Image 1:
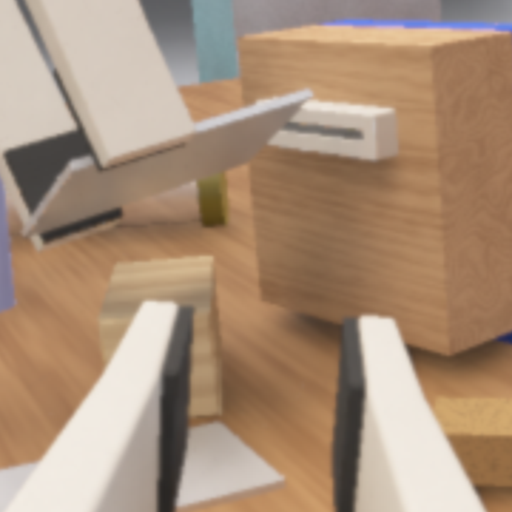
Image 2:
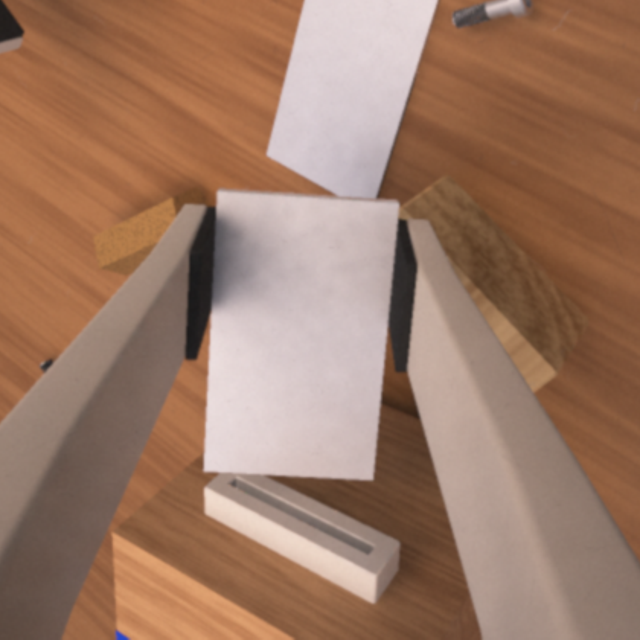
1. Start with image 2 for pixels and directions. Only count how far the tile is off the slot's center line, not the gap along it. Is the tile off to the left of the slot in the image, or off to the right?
It's off to the left.

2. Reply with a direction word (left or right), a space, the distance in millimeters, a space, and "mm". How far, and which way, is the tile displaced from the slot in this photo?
left 2.6 mm

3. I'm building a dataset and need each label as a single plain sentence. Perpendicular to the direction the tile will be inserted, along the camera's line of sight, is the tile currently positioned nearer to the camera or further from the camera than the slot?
It is positioned nearer to the camera.

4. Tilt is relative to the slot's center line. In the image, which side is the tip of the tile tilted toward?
Left

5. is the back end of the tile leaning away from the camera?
yes

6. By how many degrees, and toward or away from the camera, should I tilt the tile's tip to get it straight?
4.2 degrees, away from the camera.

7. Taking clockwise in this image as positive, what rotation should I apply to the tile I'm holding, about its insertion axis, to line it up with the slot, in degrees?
+32.1°

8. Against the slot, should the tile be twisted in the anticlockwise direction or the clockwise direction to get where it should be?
clockwise
